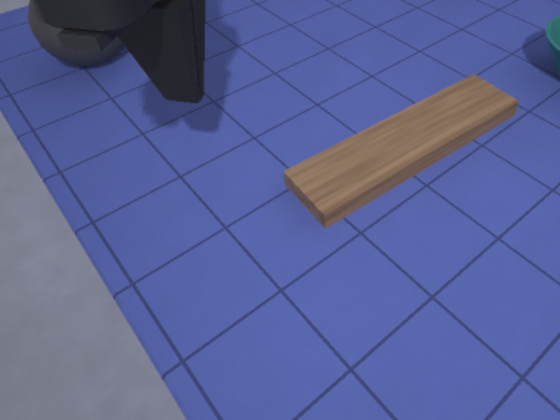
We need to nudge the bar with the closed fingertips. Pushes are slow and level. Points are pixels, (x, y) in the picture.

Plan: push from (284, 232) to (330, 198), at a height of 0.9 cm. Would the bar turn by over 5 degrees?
No
